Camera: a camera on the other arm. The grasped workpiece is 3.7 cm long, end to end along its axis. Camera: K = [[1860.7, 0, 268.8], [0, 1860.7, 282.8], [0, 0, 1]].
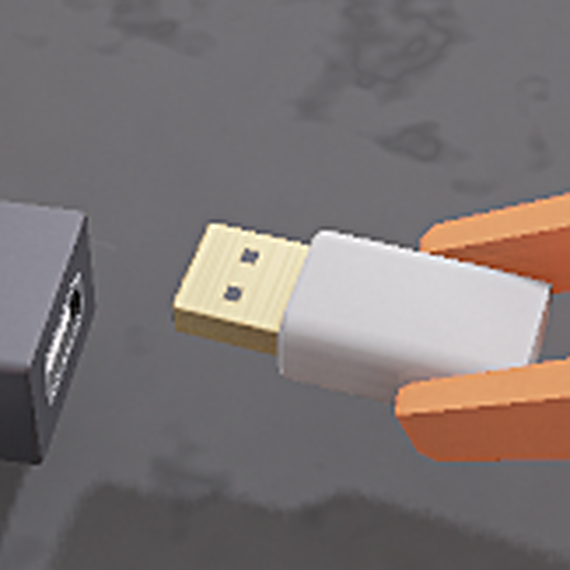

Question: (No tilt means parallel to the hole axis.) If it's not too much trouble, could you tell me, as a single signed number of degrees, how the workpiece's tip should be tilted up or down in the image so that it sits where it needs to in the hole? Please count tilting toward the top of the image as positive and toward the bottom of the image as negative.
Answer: -6°
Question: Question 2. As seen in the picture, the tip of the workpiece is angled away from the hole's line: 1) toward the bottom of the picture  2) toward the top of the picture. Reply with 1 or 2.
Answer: 2
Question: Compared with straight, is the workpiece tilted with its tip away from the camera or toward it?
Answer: It's tilted with its tip away from the camera.
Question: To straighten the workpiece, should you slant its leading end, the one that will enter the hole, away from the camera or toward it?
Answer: toward
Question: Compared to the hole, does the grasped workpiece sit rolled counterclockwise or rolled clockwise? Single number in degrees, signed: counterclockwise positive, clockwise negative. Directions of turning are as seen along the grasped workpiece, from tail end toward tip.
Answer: 6
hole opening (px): (64, 337)
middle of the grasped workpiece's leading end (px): (191, 276)
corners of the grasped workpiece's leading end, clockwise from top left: (209, 221), (211, 247), (174, 332), (171, 306)
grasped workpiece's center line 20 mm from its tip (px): (372, 319)
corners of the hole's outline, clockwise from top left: (77, 278), (81, 311), (51, 398), (46, 365)
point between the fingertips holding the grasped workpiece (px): (419, 341)
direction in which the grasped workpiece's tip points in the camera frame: [-0.95, -0.23, 0.22]
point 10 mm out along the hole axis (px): (155, 350)
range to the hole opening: 20.1 cm
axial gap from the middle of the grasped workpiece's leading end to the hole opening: 12.9 mm
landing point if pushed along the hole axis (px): (74, 260)
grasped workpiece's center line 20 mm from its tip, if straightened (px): (378, 301)
